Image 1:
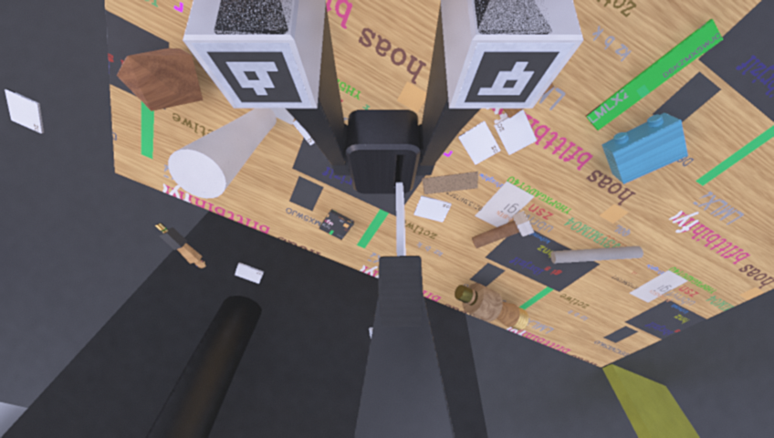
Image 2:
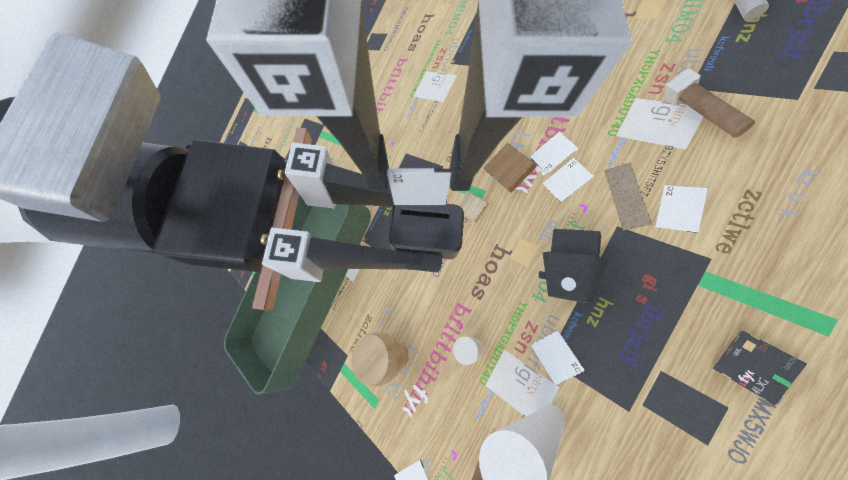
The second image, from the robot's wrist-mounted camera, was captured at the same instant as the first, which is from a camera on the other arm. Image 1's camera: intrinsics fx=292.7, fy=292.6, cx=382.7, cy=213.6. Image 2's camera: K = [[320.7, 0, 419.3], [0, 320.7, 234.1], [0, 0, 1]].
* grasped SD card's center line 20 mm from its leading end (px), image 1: (401,251)
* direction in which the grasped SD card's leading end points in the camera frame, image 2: [0.01, 0.29, 0.96]
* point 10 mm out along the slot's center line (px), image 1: (399,196)
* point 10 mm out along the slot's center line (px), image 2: (425,206)
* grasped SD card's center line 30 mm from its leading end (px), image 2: (419,173)
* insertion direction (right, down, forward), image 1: [0.00, -0.93, 0.37]
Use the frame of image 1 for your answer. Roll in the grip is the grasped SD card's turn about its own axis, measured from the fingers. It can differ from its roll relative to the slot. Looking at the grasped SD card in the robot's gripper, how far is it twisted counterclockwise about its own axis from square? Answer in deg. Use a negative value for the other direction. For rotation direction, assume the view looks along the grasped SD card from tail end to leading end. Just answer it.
0
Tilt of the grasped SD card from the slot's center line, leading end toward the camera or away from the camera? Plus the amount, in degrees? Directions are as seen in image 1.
away, 1°
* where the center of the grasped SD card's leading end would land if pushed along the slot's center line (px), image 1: (400,169)
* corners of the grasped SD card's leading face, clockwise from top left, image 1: (396,182), (402,182), (404,211), (399,211)
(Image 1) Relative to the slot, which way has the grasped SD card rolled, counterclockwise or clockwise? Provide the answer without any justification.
counterclockwise
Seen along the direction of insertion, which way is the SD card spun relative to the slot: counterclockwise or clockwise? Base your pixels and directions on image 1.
It's spun counterclockwise.
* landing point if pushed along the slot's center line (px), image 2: (420,212)
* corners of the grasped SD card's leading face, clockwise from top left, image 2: (394,201), (445,200), (445,205), (394,205)
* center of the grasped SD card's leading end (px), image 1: (400,198)
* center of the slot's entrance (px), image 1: (398,173)
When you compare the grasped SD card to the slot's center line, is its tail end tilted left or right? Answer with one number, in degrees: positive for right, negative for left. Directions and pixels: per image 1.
0
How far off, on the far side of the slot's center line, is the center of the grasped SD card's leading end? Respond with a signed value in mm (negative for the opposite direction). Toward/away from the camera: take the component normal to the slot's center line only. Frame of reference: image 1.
-2.8
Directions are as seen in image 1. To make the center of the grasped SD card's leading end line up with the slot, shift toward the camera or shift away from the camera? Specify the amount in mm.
away, 2.8 mm
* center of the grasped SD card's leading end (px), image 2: (420,203)
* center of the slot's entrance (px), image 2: (425,213)
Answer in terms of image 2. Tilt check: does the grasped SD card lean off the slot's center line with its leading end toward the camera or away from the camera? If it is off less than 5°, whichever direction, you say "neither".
neither
